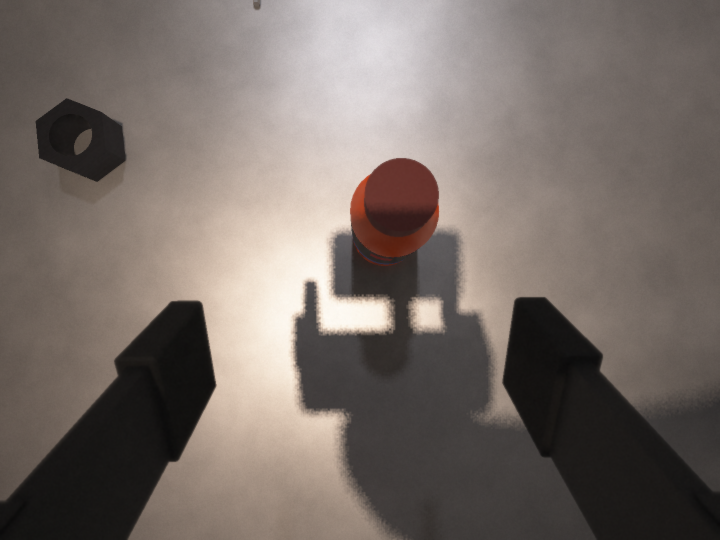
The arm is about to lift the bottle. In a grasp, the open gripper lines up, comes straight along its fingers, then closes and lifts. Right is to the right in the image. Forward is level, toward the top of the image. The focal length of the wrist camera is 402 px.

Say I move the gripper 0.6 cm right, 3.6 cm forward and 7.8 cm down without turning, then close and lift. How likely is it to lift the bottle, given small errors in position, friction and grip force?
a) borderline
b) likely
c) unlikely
a

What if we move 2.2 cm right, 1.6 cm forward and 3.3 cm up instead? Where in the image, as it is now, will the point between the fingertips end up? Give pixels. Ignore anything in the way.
[493, 270]

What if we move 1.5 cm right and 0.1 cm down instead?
[419, 343]

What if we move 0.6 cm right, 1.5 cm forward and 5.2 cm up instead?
[409, 263]

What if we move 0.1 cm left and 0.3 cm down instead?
[354, 342]

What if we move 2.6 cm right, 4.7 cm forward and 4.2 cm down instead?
[434, 194]

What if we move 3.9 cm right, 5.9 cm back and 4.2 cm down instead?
[474, 505]

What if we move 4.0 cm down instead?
[358, 329]

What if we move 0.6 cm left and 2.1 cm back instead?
[333, 435]
